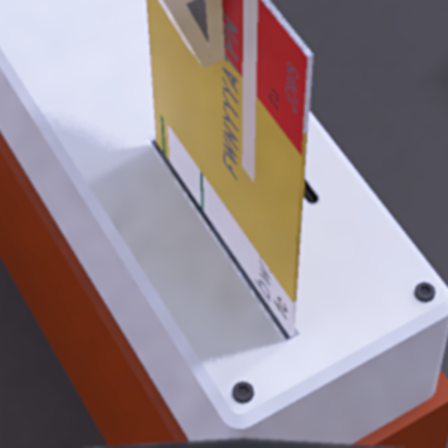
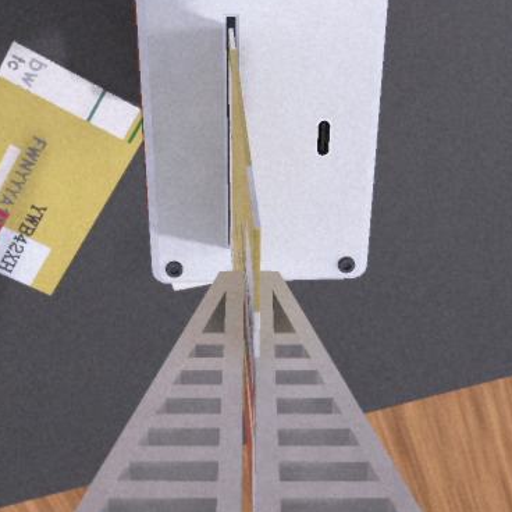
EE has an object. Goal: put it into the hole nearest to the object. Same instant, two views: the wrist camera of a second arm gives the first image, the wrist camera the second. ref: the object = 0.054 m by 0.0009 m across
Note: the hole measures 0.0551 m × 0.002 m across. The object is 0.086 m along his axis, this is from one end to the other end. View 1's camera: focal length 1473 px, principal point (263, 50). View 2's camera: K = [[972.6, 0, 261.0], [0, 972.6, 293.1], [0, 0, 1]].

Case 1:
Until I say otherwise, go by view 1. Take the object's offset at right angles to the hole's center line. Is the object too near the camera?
Yes
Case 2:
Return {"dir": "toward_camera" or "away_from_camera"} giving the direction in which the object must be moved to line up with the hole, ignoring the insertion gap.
{"dir": "away_from_camera"}
